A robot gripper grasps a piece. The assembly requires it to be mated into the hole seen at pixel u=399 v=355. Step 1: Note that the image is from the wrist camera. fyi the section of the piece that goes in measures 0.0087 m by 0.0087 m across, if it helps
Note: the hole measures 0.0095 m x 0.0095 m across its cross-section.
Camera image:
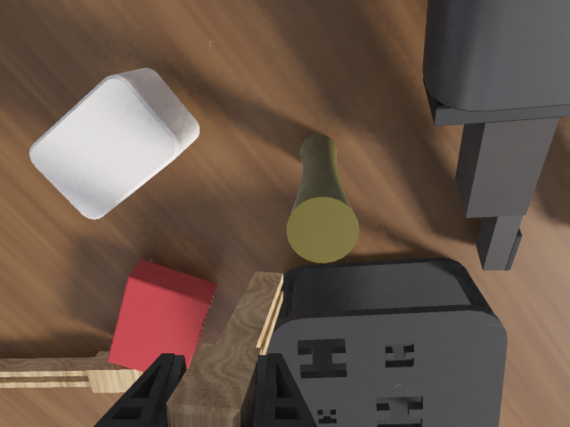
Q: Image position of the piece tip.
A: [269, 285]
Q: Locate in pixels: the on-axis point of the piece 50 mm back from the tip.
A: [232, 371]
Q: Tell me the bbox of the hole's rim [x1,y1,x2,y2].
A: [385, 343, 414, 367]
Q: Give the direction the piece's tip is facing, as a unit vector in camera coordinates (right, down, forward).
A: [0.12, -0.20, 0.97]
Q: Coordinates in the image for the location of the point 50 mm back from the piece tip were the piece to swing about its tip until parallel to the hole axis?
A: [248, 407]
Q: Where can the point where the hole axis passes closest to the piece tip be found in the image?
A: [400, 358]
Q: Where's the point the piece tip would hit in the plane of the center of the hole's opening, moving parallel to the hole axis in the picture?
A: [269, 283]
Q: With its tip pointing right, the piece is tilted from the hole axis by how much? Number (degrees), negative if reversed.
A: 2.6
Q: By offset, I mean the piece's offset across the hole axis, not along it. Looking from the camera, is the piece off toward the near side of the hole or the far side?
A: Near side
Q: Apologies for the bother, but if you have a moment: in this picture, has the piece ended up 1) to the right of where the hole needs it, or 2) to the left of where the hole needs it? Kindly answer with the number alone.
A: 2
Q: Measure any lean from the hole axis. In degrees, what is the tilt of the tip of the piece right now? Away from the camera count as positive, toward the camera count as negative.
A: +10.4°
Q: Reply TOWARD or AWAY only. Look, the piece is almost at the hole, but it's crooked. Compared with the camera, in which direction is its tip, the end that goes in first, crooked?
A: AWAY
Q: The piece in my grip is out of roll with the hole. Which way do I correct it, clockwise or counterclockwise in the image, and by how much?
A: Counterclockwise, by 5.7°.
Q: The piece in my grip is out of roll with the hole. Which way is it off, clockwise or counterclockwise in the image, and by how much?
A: Clockwise, by 5.7°.
